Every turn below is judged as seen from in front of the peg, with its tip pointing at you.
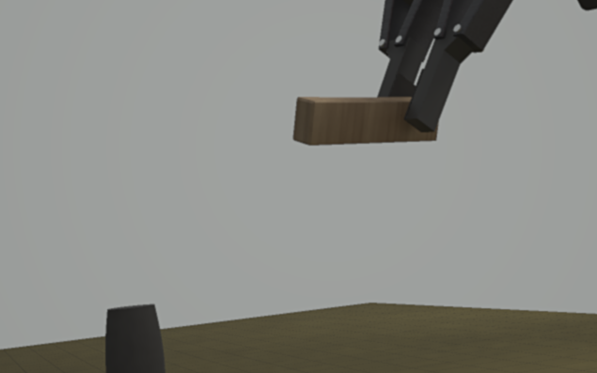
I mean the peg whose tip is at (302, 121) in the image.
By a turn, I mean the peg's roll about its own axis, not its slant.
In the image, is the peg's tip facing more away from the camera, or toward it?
toward

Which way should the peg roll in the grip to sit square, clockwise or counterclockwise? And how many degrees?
13.9° counterclockwise

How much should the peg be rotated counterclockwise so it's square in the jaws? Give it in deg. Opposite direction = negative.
13.9
